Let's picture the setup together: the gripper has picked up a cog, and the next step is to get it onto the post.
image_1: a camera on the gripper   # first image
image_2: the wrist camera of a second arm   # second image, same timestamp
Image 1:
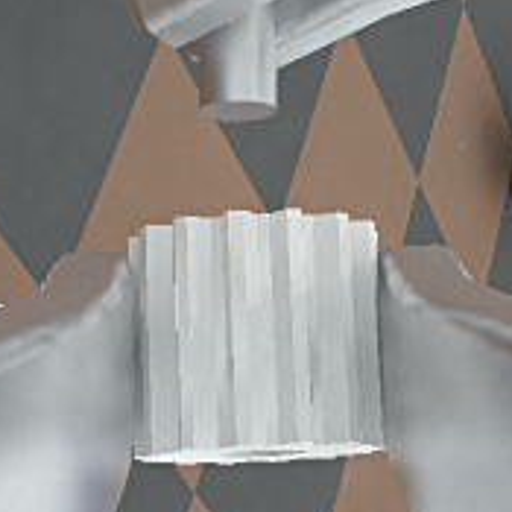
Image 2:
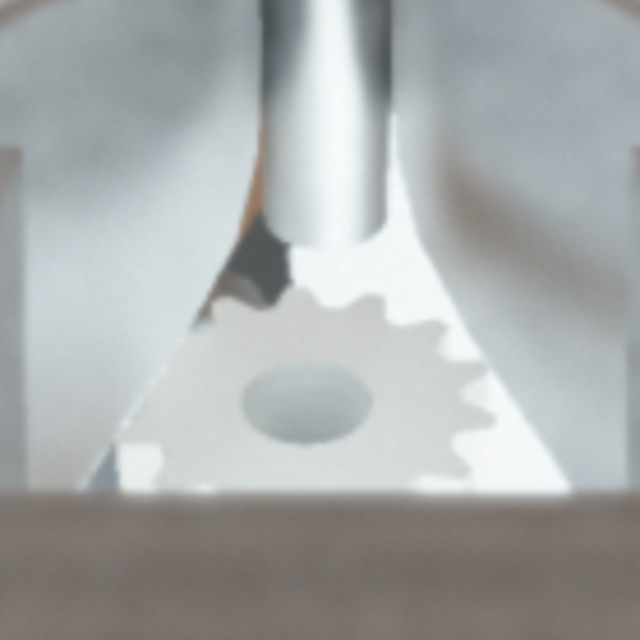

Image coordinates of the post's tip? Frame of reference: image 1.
[238, 111]
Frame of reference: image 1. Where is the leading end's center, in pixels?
[253, 235]
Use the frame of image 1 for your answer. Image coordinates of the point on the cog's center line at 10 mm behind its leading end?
[258, 350]
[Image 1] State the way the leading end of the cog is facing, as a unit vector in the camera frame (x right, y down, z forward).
[-0.05, -0.97, 0.24]
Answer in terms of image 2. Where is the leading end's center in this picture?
[306, 401]
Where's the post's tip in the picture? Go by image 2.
[326, 212]
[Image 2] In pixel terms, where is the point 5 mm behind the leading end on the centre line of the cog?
[307, 471]
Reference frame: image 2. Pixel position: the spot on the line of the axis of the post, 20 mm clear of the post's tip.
[326, 494]
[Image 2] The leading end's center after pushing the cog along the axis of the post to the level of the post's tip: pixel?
[305, 231]
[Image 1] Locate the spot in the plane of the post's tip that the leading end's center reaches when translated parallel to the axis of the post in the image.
[250, 105]
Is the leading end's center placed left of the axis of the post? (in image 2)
yes
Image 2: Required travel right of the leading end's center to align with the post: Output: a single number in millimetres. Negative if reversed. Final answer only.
+1.1
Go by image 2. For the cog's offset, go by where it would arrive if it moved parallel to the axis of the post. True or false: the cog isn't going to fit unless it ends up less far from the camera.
False
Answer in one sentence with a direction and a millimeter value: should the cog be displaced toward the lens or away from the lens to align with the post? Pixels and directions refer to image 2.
It should be displaced 1.7 mm away from the lens.
